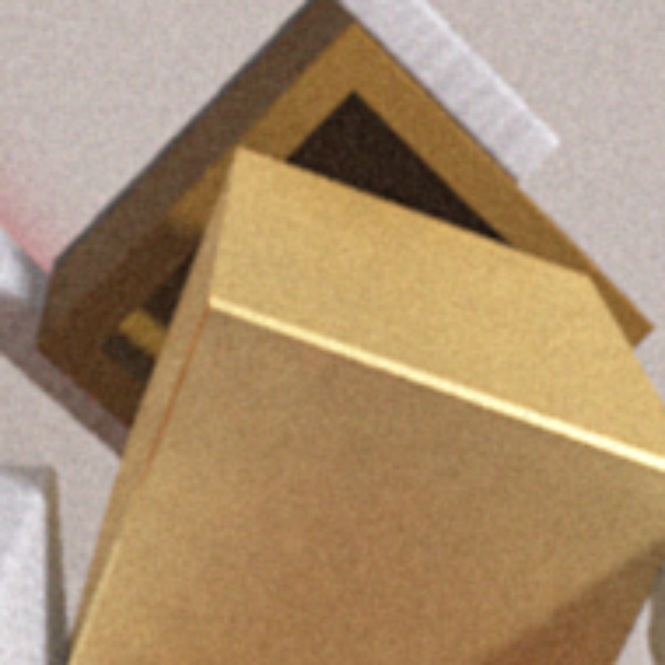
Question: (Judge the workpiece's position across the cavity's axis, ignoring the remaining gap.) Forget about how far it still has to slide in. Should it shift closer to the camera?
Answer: Yes

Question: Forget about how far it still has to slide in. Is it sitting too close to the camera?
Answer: No

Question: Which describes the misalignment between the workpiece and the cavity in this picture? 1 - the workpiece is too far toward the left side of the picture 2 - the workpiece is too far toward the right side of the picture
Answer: 1

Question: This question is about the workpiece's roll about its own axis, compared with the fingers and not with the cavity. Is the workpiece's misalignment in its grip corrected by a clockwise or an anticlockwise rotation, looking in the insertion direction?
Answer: Anticlockwise

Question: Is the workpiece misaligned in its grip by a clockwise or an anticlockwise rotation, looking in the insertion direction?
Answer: Clockwise

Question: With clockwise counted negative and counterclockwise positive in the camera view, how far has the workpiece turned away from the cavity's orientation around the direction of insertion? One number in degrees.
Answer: +24°

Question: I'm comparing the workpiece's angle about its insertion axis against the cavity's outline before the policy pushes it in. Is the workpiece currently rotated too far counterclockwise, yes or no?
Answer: Yes.

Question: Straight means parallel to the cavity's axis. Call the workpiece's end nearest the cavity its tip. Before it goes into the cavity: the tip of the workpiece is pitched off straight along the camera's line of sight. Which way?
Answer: Away from the lens

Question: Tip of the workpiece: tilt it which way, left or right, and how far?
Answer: 5° to the left

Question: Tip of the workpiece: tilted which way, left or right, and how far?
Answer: 5° to the right
